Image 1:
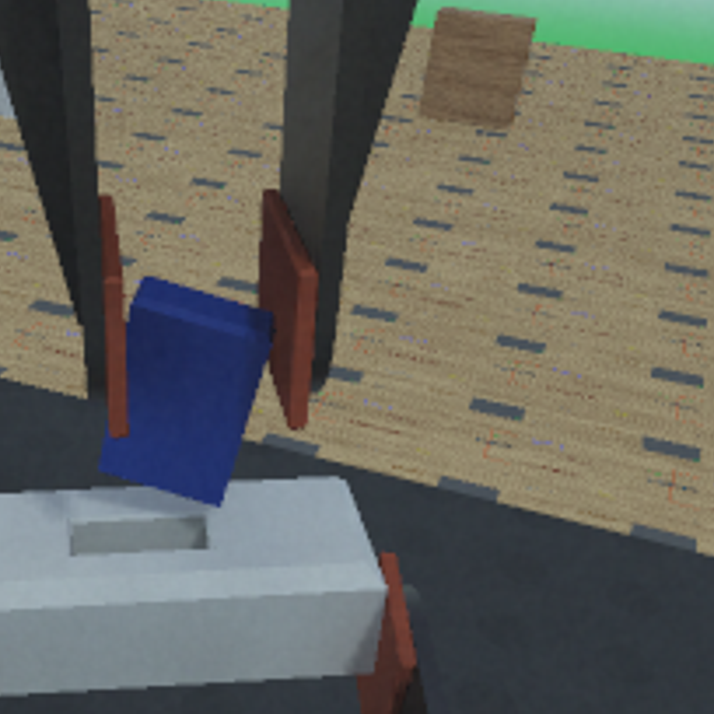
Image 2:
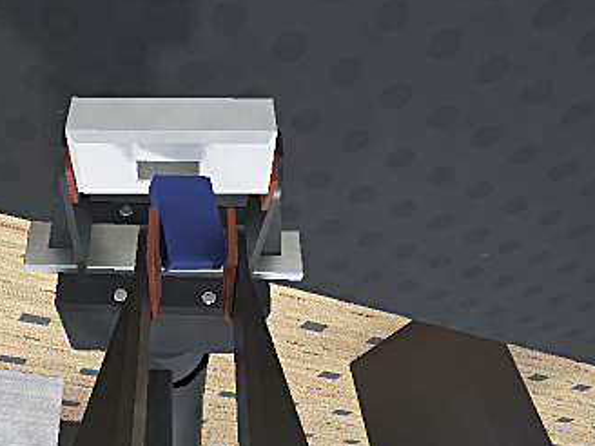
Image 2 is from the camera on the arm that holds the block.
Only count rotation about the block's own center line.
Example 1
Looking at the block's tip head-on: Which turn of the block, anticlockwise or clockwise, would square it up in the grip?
clockwise
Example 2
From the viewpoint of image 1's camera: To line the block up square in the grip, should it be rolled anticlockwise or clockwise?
anticlockwise
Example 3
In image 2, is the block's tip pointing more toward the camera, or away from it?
away
